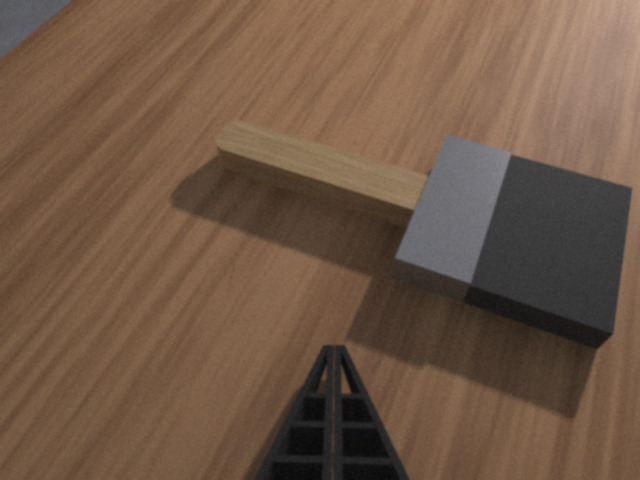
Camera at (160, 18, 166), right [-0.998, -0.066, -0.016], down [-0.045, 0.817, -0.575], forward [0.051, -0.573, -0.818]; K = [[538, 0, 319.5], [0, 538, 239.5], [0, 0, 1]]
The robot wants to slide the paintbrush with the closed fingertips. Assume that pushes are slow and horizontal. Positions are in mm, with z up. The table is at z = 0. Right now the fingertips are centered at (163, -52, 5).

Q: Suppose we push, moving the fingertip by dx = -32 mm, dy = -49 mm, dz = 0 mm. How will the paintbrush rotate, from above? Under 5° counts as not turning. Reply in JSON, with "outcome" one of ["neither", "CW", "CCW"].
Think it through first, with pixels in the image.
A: The push goes from (334, 350) to (428, 232).
In the image, it goes mostly up.
The center of mass is at (447, 210).
The push's line passes through the center of mass.
Pushing up, through the center of mass, slides it with almost no turn.
Answer: {"outcome": "neither"}
